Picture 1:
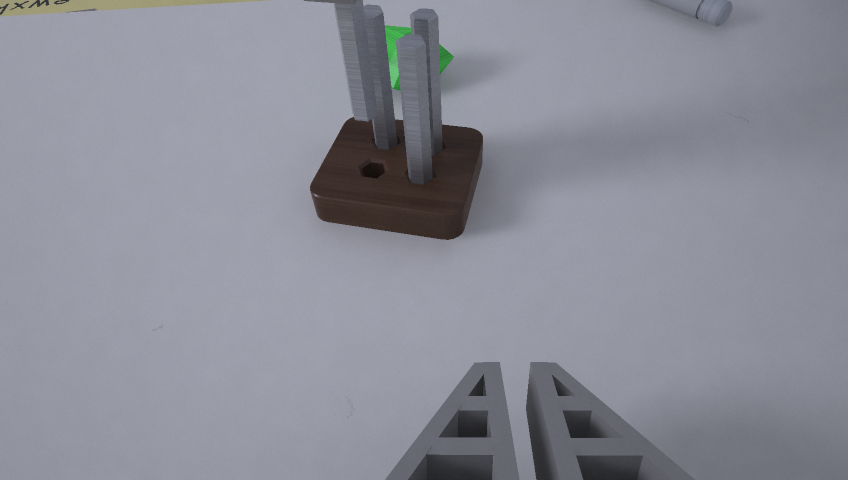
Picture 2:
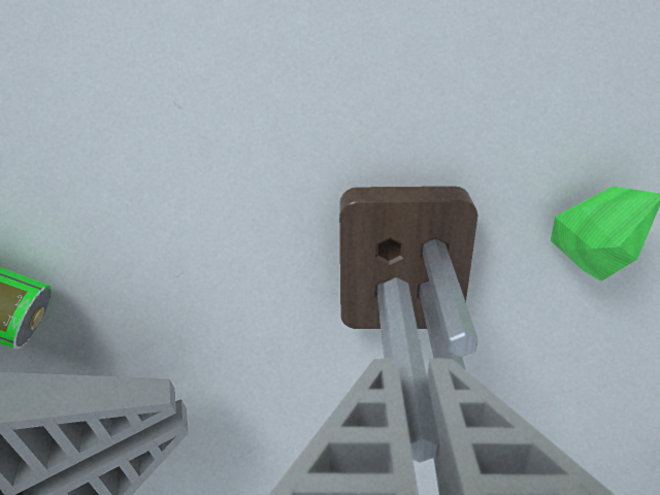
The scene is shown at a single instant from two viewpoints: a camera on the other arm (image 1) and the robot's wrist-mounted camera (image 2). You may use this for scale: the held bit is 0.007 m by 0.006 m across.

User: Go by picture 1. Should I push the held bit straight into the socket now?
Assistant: Yes. It's lined up and straight, so slide it straight in.
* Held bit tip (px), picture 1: (365, 114)
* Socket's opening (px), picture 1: (373, 168)
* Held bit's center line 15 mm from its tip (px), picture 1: (357, 62)
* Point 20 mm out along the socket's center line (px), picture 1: (364, 108)
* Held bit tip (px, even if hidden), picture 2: (395, 288)
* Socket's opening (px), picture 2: (389, 251)
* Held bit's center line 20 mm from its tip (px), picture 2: (403, 340)
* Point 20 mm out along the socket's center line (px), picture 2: (396, 292)
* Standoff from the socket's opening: 18.0 mm
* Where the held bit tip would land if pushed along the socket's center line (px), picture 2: (389, 251)
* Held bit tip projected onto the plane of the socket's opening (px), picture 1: (373, 168)
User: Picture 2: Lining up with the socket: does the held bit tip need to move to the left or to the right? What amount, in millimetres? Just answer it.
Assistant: 0.0 mm
